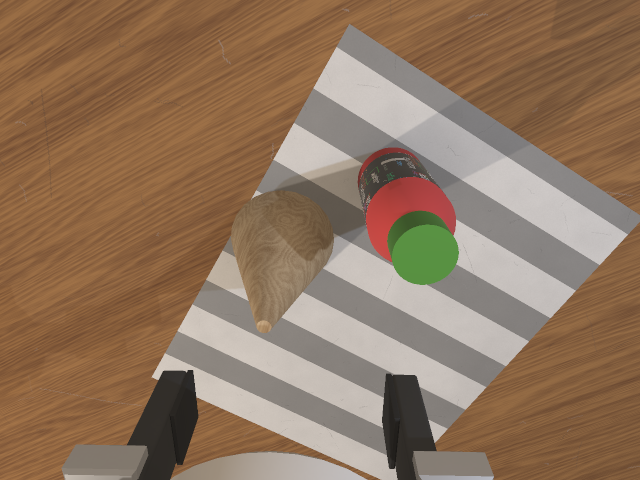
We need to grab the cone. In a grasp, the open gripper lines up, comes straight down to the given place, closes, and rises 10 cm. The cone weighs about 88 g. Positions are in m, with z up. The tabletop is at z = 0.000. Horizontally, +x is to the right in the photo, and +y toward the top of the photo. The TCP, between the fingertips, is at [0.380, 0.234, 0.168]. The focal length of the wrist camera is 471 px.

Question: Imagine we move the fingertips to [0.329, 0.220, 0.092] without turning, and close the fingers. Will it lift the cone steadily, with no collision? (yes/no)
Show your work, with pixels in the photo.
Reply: Open fingertips: [136, 309] and [262, 311]
Their height above the table: 0.092 m
Way in: a finger hits the cone at [259, 321].
Answer: no

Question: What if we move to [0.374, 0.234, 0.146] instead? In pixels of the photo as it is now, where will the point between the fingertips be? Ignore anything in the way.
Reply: [278, 353]

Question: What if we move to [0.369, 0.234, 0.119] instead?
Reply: [271, 315]

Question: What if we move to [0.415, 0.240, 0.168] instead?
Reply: [393, 382]
